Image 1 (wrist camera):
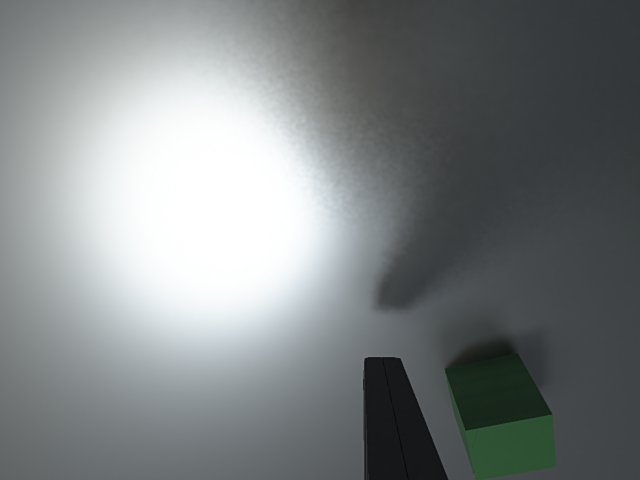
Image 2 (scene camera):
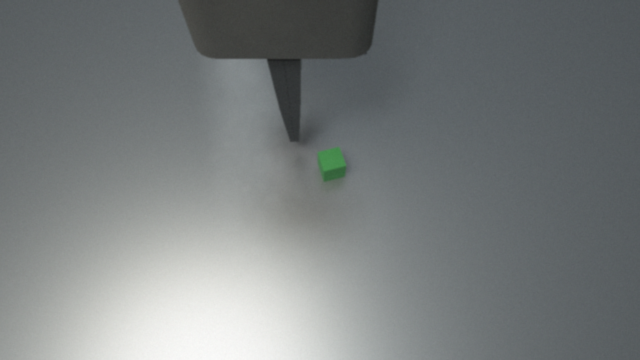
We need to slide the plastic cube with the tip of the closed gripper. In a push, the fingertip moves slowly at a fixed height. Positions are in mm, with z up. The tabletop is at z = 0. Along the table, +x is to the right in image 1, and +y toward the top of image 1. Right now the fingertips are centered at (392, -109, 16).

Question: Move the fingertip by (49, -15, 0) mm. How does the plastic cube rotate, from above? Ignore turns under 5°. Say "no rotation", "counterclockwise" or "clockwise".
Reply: clockwise
